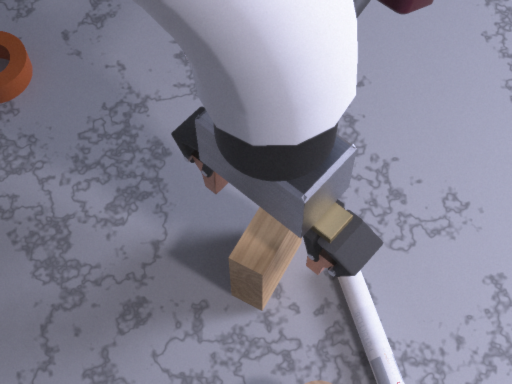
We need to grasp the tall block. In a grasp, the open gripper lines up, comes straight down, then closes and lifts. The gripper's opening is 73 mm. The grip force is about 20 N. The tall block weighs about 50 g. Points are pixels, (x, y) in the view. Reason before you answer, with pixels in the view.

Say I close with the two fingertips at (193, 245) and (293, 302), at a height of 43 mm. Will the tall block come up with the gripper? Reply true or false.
Way in: clear.
The fingers overlap it by 19 mm from their tips.
Width at the pads: 23 mm
Once gripped, the pads press on it head-on.
Weight: about 50 g
Center of mass: (267, 249), 24 mm horizontally from the middle of where it's gripped
The pads can hold that.
Answer: true
